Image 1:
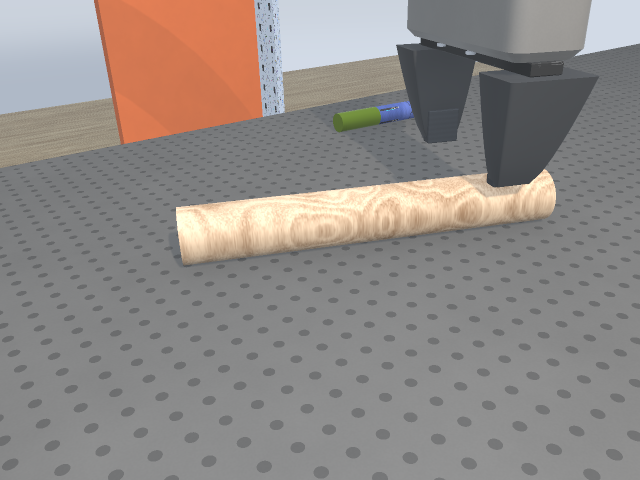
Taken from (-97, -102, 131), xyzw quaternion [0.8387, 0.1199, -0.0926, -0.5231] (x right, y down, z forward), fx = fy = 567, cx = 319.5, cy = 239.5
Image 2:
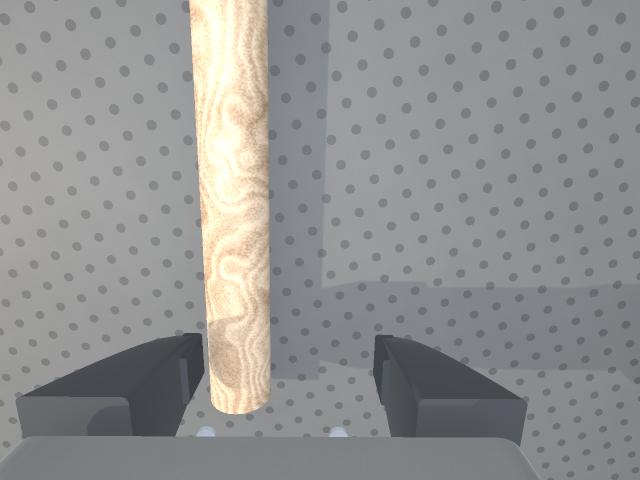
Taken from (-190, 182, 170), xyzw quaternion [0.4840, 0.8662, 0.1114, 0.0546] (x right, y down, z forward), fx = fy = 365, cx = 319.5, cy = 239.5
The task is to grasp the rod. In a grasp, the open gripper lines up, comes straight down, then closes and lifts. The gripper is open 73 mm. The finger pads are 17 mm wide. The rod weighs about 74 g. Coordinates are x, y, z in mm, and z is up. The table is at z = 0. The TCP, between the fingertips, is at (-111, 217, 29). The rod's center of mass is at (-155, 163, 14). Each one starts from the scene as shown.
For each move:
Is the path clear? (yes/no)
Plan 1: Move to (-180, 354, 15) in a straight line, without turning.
no
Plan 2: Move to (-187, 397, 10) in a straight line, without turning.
no
